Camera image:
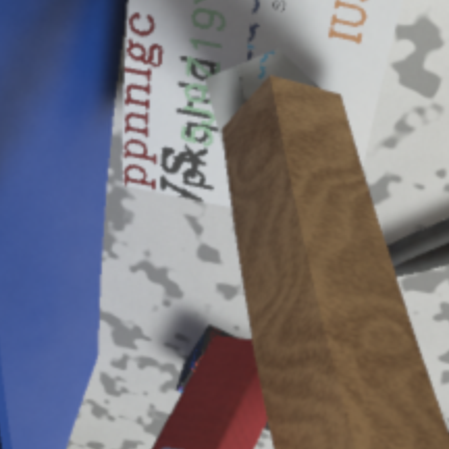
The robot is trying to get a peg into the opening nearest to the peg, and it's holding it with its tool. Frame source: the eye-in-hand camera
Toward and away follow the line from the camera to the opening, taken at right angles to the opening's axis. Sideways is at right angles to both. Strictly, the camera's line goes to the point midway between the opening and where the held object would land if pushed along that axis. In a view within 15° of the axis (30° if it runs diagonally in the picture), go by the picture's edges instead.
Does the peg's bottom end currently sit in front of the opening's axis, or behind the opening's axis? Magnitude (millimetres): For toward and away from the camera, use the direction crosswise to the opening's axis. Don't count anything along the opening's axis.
In front, 4 mm
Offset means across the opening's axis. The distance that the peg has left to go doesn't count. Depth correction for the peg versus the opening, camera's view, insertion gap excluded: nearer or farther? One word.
farther
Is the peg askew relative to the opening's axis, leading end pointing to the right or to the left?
Left
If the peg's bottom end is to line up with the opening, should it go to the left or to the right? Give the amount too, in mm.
Left, 4 mm
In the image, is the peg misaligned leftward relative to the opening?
No
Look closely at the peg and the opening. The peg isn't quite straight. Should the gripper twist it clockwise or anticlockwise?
clockwise
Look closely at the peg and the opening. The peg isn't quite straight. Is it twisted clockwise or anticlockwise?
anticlockwise
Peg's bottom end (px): (285,126)
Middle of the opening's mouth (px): (269,111)
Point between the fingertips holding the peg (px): (378,371)
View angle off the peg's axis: 38°
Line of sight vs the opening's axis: 35°
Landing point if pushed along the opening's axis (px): (293,104)
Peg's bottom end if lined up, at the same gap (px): (261,133)
